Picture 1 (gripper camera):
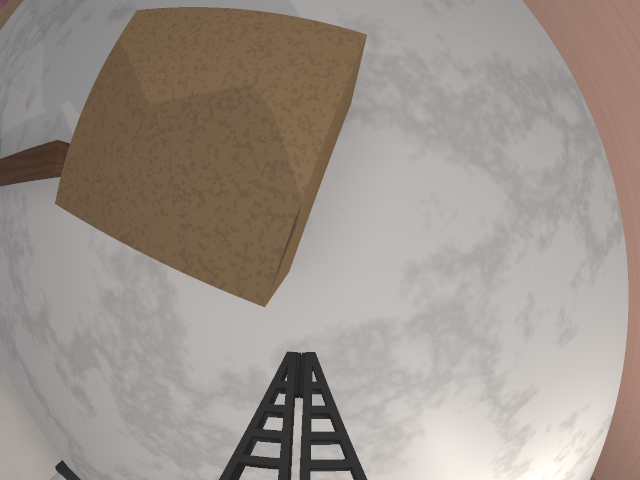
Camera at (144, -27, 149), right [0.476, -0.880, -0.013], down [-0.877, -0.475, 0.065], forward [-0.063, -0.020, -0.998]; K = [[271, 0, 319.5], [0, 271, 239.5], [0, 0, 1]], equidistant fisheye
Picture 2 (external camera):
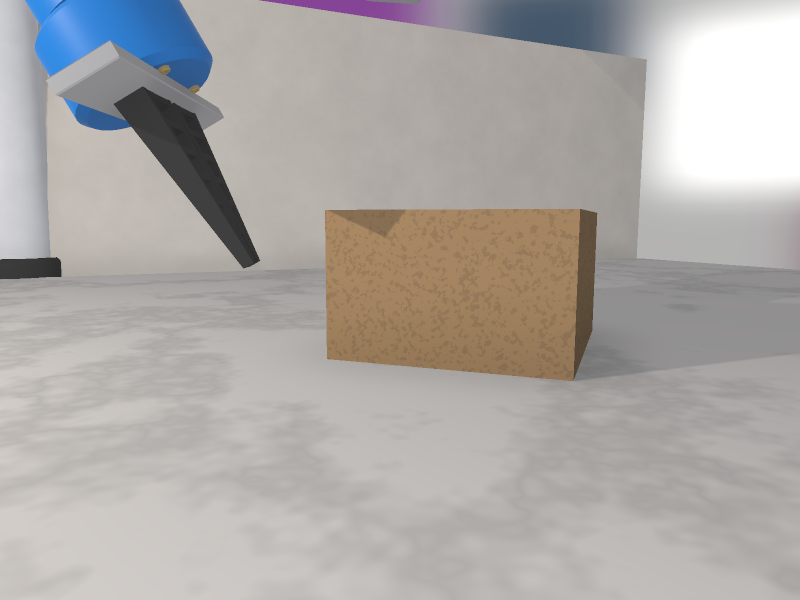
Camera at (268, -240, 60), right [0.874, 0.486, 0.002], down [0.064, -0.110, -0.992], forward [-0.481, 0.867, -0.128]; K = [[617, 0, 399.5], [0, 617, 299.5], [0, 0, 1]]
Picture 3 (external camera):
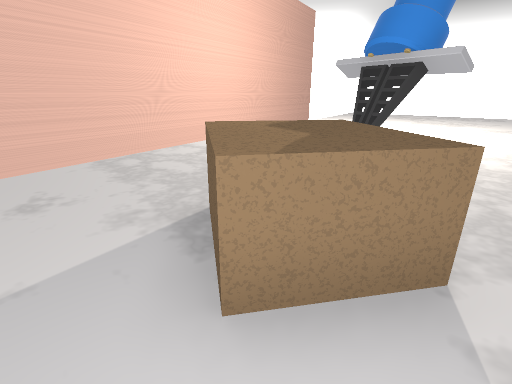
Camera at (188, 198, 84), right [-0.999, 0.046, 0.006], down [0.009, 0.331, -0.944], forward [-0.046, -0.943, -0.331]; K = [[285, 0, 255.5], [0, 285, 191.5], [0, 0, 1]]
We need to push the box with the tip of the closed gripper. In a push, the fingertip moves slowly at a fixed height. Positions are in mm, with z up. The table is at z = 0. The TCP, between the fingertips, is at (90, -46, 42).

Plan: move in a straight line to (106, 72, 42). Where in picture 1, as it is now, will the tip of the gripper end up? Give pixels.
(112, 199)

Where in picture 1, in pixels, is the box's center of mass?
(204, 137)

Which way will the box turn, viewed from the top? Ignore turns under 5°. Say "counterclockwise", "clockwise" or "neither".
clockwise
